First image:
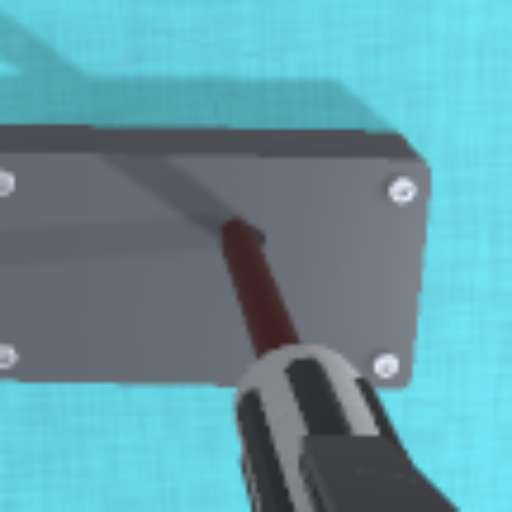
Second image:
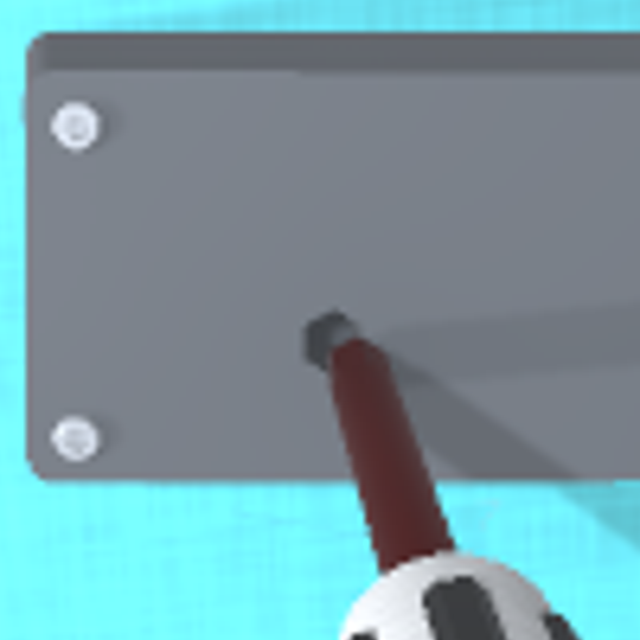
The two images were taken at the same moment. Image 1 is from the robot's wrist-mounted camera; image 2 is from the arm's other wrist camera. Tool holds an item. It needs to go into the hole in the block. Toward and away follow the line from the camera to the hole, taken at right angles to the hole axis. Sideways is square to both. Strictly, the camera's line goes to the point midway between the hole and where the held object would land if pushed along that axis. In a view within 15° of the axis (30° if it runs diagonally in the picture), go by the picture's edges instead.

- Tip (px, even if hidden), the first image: x=235, y=233
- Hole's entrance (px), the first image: x=247, y=242
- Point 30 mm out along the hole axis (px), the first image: x=260, y=292
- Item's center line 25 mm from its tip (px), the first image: x=251, y=275
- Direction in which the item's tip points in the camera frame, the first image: [0.00, -0.36, 0.93]
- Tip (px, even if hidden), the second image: x=356, y=365
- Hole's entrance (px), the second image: x=332, y=342
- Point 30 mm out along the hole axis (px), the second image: x=369, y=430
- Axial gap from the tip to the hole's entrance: 1.7 mm
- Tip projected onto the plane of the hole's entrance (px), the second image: x=354, y=360
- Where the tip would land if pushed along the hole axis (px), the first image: x=234, y=231
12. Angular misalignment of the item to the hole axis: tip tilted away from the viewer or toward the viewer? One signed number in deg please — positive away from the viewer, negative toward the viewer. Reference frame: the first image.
-1.2
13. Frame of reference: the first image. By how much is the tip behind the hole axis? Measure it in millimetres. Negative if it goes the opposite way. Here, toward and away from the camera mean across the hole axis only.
-2.7
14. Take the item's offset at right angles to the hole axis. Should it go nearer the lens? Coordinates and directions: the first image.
No
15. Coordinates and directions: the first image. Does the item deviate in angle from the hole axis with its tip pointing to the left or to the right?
Left
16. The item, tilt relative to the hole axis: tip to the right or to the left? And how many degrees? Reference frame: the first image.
2.0° left
